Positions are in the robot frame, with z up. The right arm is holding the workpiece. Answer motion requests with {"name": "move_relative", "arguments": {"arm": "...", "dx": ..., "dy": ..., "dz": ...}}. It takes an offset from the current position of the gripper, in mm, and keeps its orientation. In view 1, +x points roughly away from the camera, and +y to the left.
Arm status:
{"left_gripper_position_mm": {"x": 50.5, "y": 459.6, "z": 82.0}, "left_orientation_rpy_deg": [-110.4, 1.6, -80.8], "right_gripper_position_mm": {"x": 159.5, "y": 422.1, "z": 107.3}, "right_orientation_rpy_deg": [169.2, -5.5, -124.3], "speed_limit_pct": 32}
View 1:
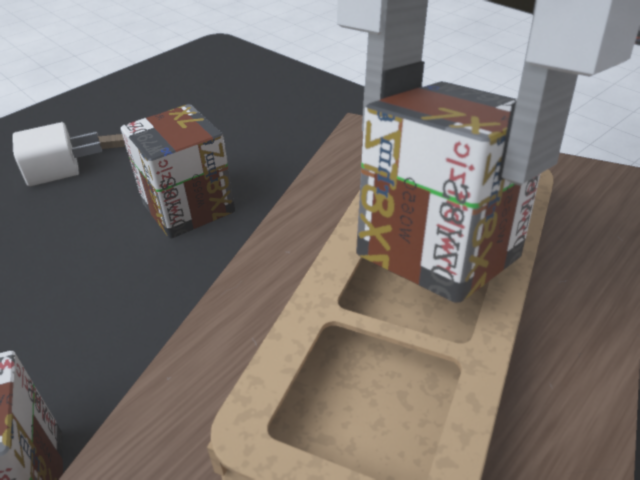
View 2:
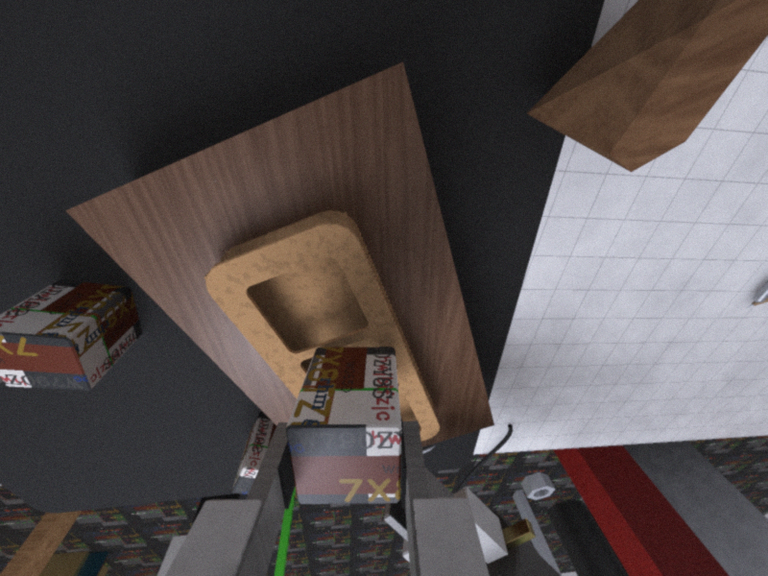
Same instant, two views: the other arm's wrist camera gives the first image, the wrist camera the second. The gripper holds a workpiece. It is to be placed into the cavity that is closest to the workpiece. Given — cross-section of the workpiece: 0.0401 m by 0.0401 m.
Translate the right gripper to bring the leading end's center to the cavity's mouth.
{"name": "move_relative", "arguments": {"arm": "right", "dx": -3.5, "dy": 5.7, "dz": -8.0}}
